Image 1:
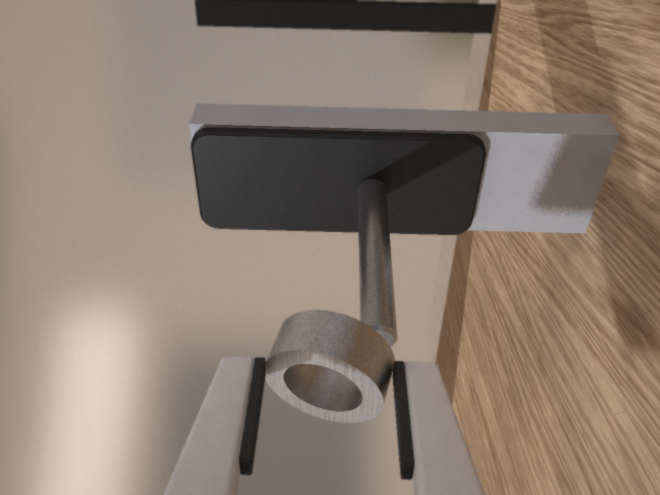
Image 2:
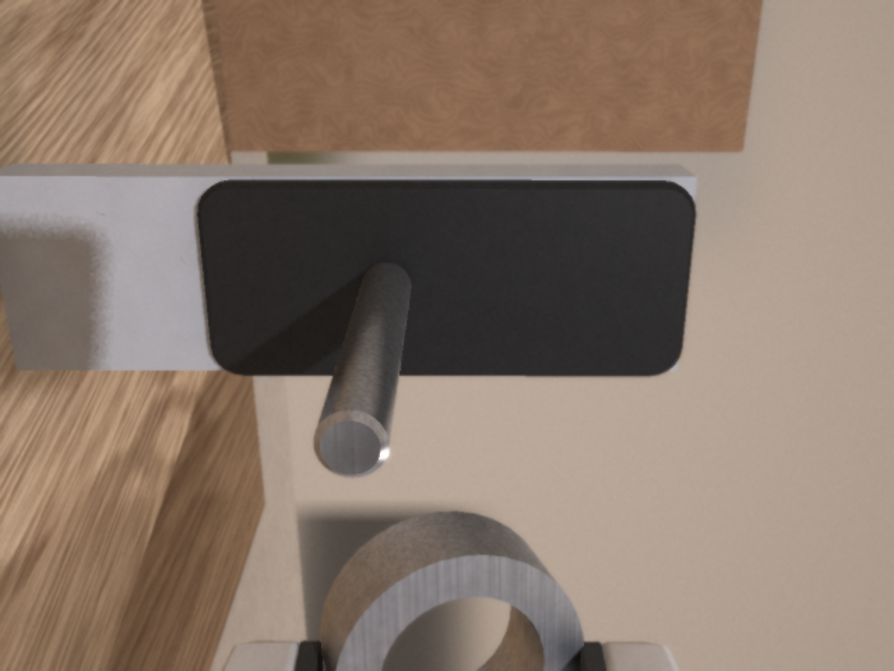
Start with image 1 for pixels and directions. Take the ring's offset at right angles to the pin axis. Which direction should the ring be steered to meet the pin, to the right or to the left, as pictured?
It should be steered to the right.
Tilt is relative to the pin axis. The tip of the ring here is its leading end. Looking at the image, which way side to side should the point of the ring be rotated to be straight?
Left
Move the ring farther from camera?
Yes
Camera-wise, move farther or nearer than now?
Farther
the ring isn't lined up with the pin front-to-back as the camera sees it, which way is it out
forward, toward the camera
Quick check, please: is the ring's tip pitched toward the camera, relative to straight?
Yes
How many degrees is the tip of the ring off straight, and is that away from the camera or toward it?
6.3°, toward the camera
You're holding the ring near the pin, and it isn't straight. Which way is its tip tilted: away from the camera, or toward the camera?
toward
